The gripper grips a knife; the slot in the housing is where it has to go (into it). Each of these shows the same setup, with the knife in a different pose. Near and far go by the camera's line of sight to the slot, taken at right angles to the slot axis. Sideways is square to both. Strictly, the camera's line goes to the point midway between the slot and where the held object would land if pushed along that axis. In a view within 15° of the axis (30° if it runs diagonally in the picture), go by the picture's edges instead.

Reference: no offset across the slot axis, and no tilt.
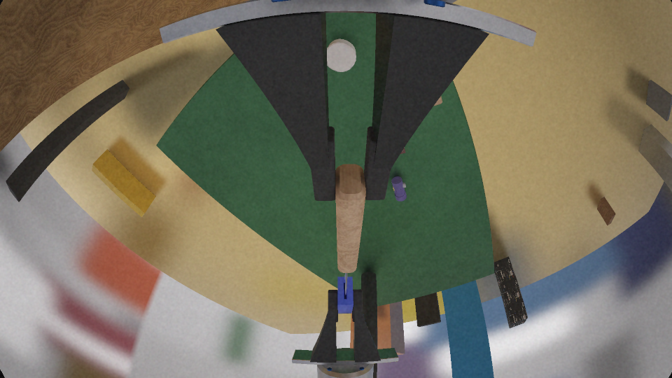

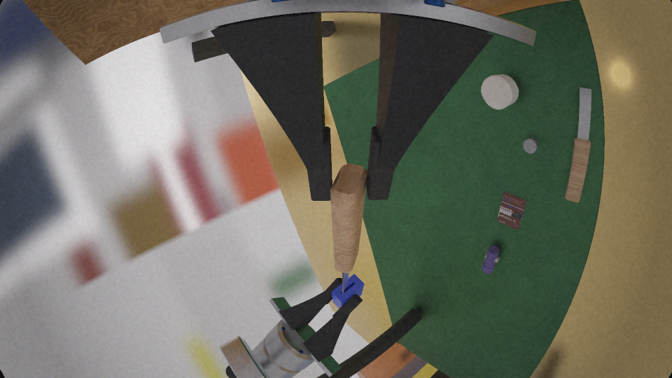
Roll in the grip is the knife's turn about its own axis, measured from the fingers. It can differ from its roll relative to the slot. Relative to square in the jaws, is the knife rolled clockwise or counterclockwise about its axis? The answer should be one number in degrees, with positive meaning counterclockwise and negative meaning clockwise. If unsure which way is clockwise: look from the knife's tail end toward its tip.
-19
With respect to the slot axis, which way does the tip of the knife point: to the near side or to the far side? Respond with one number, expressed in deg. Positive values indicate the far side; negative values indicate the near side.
0
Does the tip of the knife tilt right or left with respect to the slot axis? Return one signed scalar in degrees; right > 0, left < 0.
0
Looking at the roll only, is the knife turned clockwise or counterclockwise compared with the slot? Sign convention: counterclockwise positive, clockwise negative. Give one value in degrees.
+31
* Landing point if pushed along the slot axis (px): (345, 290)
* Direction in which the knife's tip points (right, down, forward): [0.02, 0.68, 0.73]
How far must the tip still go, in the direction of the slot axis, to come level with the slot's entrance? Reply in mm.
Unclear from this far: about 0 to 20 mm. A closer look would settle it.

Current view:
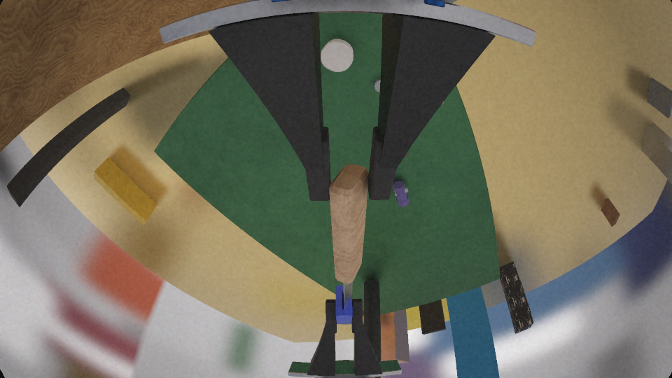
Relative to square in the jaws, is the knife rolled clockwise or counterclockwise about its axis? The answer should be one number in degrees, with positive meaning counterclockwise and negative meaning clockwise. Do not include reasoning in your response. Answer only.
-25
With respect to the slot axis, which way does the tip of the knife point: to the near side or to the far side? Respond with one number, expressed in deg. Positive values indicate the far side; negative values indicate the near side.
-5
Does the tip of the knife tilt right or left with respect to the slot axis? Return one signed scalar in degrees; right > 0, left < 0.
0
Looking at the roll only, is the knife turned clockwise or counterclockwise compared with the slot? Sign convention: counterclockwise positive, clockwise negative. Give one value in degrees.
-25
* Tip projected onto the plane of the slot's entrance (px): (347, 303)
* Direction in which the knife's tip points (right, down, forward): [0.03, 0.77, 0.64]
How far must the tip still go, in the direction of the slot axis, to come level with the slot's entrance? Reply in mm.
Unclear from this far: about 0 to 9 mm. A closer look would settle it.

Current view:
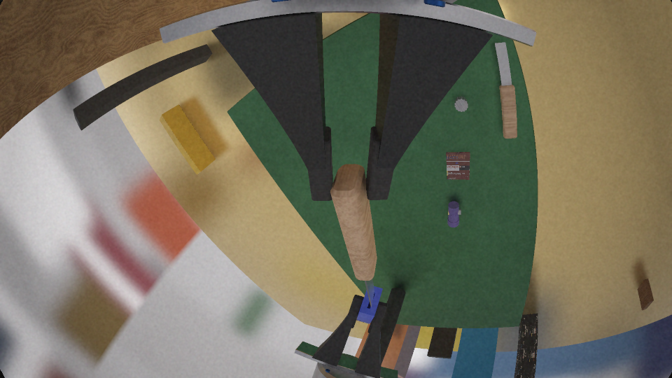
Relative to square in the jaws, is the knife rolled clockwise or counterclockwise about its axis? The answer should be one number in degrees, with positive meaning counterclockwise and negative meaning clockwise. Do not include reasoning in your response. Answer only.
-14
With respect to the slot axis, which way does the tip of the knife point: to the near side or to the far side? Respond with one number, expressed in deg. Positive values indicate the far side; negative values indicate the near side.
0
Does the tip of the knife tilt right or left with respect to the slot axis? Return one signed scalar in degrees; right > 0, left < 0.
+12
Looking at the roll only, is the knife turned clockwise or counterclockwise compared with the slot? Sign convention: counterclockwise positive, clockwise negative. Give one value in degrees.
+7
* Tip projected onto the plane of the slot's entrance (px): (371, 302)
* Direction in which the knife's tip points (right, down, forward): [0.20, 0.74, 0.64]
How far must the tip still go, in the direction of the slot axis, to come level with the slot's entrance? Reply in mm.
Unclear from this far: about 0 to 20 mm. A closer look would settle it.

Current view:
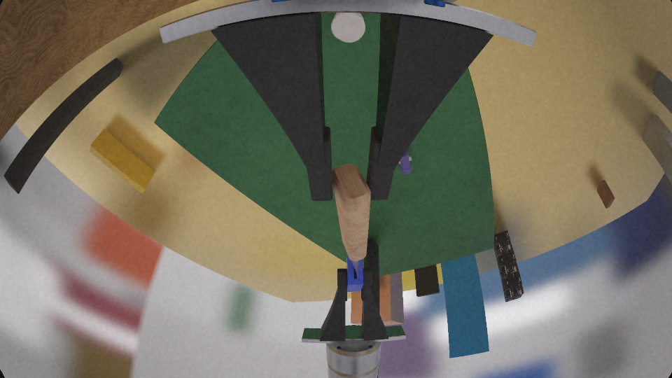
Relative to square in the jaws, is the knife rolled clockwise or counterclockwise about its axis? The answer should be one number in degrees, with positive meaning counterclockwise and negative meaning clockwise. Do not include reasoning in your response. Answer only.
+19
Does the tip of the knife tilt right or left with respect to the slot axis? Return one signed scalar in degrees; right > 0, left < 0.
+4
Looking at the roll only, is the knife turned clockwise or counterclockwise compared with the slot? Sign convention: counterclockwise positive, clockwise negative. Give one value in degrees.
+19
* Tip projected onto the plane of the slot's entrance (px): (355, 269)
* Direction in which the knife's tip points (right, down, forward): [0.08, 0.58, 0.81]
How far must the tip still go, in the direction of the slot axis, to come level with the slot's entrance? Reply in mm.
Unclear from this far: about 0 to 10 mm. A closer look would settle it.

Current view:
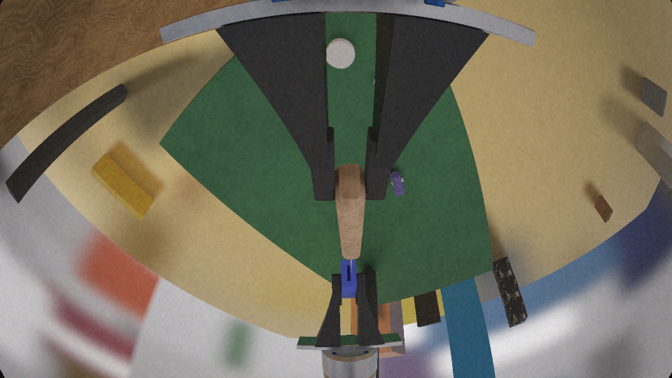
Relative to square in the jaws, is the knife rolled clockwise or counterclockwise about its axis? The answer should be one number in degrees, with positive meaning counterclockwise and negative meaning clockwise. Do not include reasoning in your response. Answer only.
0
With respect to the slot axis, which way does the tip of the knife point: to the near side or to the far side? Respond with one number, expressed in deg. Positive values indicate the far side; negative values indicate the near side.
+10
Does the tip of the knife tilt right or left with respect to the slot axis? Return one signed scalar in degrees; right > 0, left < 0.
+1
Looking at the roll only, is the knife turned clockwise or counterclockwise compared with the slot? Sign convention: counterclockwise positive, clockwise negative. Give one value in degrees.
-1
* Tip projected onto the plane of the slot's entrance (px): (350, 271)
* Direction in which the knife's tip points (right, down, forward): [0.06, 0.56, 0.83]
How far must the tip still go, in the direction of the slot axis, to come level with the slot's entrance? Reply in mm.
Unclear from this far: about 0 to 20 mm. A closer look would settle it.

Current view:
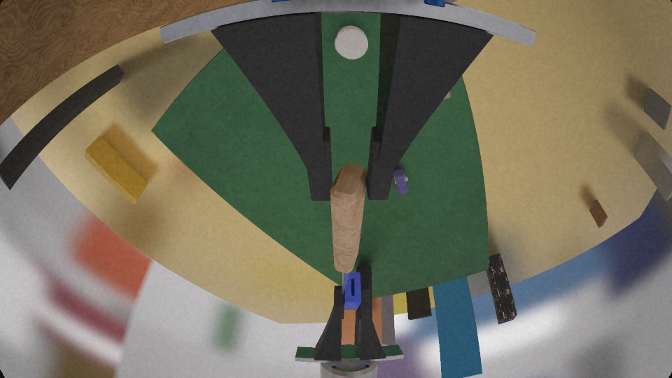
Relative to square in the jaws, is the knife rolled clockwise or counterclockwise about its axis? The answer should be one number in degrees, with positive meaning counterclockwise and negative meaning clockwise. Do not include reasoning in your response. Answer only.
-19
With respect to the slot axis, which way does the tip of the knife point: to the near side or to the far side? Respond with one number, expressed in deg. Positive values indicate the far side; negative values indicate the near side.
-2
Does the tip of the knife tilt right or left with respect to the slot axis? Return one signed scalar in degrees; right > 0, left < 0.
+3
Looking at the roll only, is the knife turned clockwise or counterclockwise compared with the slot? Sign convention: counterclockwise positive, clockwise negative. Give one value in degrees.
-19
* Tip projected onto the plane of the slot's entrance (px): (345, 287)
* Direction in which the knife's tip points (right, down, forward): [0.01, 0.68, 0.73]
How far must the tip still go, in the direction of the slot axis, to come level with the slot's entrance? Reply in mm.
Unclear from this far: about 0 to 9 mm. A closer look would settle it.

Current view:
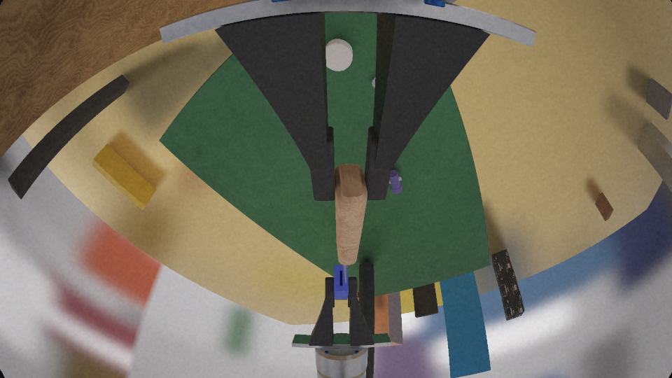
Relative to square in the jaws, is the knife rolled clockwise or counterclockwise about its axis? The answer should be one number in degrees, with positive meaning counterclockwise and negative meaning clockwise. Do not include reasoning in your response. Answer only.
+5
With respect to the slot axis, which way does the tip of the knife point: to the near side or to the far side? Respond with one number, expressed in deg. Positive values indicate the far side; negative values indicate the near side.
+3
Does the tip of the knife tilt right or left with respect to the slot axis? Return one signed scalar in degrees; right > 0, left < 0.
0
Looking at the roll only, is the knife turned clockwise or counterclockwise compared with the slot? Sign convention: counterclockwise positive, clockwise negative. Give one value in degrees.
+5
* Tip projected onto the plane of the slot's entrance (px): (344, 282)
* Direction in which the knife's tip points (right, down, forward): [0.01, 0.61, 0.79]
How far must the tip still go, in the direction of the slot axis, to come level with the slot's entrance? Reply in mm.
Unclear from this far: about 6 to 33 mm. A closer look would settle it.
